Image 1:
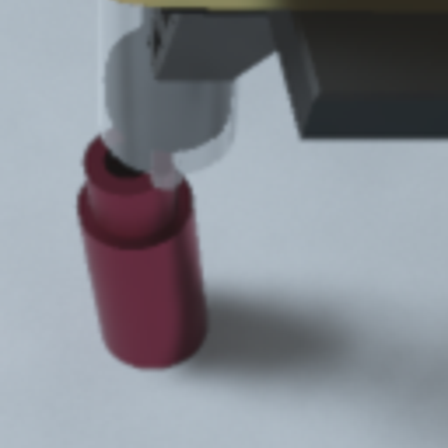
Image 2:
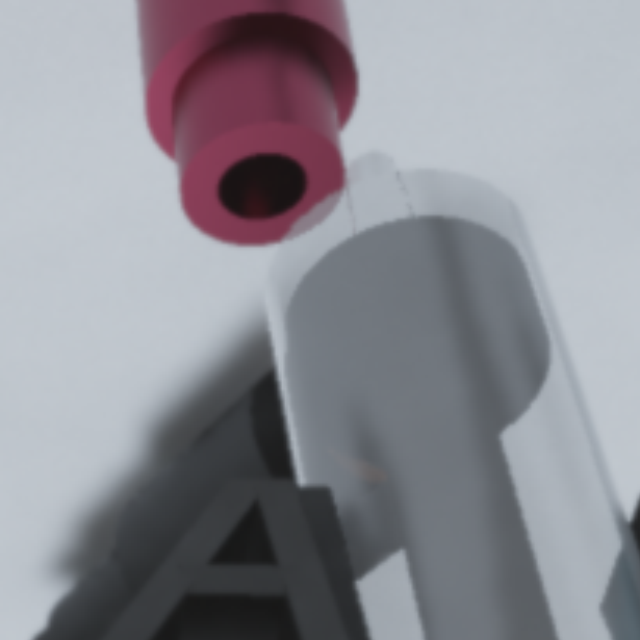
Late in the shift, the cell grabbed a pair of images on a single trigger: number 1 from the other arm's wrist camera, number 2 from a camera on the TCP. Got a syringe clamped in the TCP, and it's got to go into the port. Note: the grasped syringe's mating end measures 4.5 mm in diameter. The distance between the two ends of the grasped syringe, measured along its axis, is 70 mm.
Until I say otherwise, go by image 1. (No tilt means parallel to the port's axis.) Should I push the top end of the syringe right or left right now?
Left

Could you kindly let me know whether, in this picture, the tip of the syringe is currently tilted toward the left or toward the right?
The tip is tilted toward the left.

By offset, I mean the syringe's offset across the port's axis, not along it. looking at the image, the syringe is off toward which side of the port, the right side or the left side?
the right side

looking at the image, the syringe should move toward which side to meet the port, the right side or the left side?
the left side

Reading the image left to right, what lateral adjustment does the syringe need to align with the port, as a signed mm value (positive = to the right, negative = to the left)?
-4.5 mm

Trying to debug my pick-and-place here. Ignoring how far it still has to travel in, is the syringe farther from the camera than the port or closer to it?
Closer

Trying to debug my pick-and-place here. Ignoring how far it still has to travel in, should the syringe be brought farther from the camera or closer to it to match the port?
Farther

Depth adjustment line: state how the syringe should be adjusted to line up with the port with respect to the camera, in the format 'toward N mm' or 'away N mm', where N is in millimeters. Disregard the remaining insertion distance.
away 6.3 mm
